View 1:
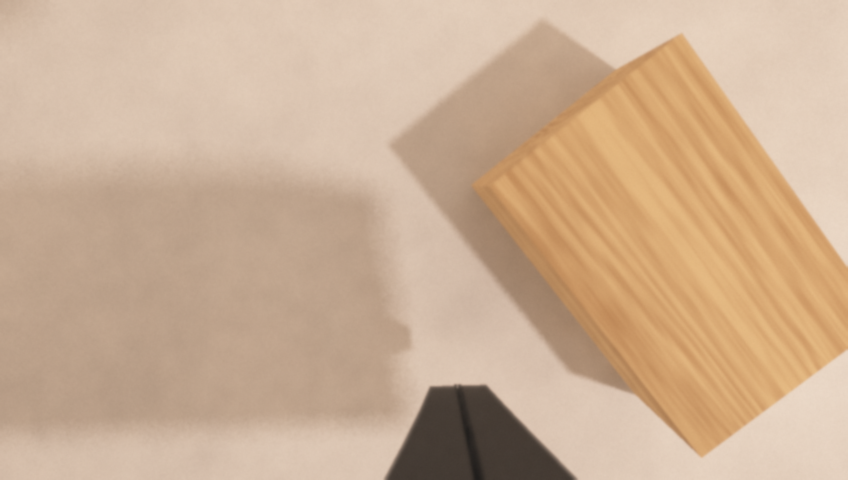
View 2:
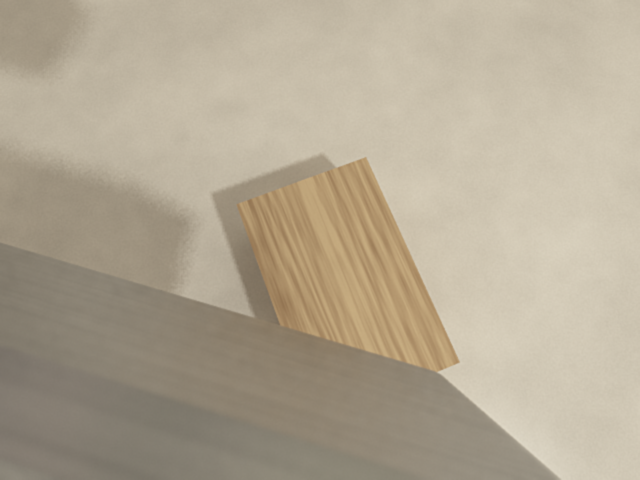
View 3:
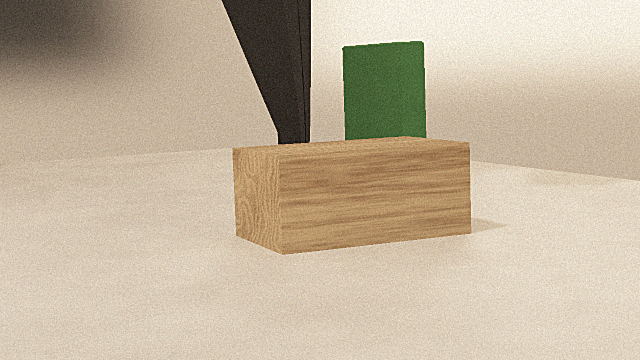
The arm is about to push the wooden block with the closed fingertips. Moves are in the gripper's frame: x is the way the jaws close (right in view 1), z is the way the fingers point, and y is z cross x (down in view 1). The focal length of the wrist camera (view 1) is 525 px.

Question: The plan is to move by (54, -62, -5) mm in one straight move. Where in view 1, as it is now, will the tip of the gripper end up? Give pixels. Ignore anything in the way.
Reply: (725, 133)

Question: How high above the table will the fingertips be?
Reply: 42 mm

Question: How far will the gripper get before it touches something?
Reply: About 31 mm
